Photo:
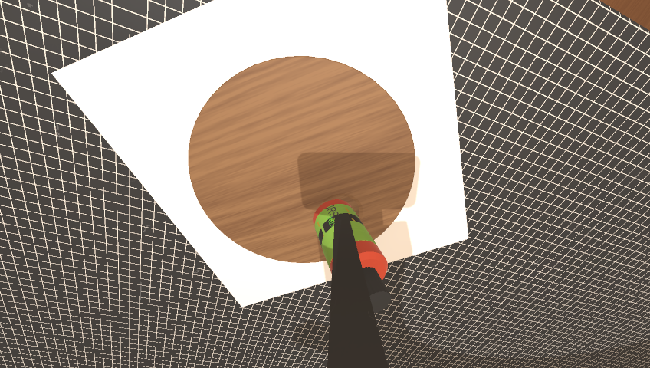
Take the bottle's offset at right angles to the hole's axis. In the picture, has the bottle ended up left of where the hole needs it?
Yes
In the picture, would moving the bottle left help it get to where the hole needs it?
No
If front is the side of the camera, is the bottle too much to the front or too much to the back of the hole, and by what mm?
Too much to the front, 7.4 mm.
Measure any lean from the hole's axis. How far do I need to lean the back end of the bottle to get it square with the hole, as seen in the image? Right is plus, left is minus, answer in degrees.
-11°
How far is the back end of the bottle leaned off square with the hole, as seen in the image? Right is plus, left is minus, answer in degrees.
11°
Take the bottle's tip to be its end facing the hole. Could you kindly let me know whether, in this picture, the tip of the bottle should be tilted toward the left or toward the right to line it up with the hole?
The tip should be tilted toward the right.
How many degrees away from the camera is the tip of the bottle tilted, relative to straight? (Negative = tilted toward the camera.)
-2°
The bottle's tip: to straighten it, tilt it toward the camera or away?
Away, by 2°.
